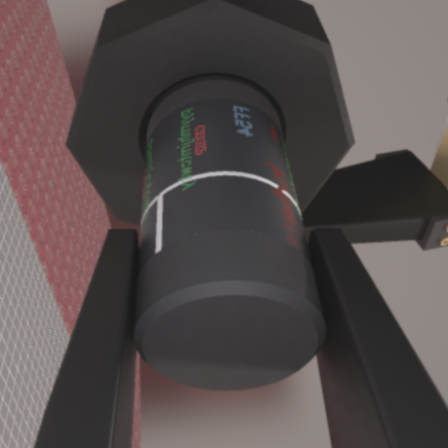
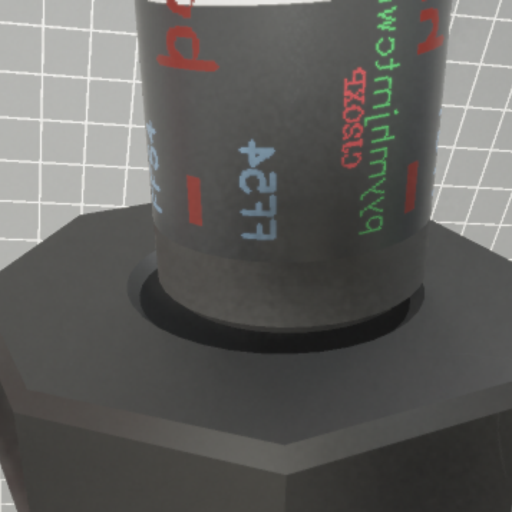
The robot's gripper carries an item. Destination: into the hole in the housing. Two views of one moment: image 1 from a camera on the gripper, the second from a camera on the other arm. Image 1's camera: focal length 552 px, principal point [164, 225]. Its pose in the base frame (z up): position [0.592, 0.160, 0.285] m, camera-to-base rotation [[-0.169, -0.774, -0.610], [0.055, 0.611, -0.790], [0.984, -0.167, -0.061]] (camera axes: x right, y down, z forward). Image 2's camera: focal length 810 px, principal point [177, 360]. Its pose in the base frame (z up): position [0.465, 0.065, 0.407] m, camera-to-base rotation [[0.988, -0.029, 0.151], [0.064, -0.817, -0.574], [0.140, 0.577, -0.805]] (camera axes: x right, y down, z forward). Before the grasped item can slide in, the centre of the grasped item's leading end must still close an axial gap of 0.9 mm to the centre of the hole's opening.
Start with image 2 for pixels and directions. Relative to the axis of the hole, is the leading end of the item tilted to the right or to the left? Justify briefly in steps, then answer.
Leading end at [288, 275]
30 mm back along its center line: [289, 88]
If it were straight, that would be at [297, 87]
The difference has a component of 7.8 px to the left
At about 6.94 px/mm, that's 7.8 / 6.94 = 1.1 mm
Its tail end leans asin(1.1 / 30) = 2° that way, so its leading end points to the right
Final answer: Right
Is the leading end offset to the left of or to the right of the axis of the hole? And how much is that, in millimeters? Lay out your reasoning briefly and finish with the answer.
Leading end at [288, 275], hole at [272, 280]
Gap along the axis ≈ 0.9 mm
Pushed straight in, it lands at [288, 280]
Its miss has a component of 15.7 px to the right
Scale that way ≈ 6.11 px/mm
Offset = 15.7 / 6.11 = 2.6 mm
Final answer: Right, 2.6 mm
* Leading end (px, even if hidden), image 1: [213, 135]
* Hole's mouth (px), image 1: [212, 140]
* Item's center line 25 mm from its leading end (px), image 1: [216, 186]
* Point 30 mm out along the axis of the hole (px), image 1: [216, 199]
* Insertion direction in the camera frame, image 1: [0.02, -0.68, 0.73]
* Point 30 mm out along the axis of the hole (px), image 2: [279, 94]
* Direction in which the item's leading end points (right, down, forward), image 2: [0.07, 0.86, 0.51]
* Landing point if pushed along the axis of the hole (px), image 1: [212, 133]
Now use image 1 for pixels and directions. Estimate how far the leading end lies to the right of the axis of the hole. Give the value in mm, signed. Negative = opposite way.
0.5
